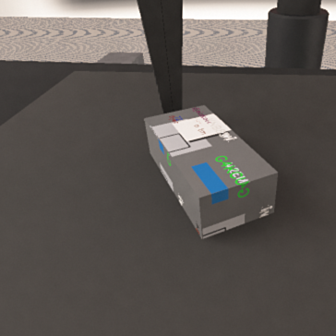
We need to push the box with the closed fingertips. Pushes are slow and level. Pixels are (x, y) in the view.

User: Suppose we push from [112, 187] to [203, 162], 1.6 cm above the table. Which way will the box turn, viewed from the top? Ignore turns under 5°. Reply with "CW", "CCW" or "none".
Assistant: CCW
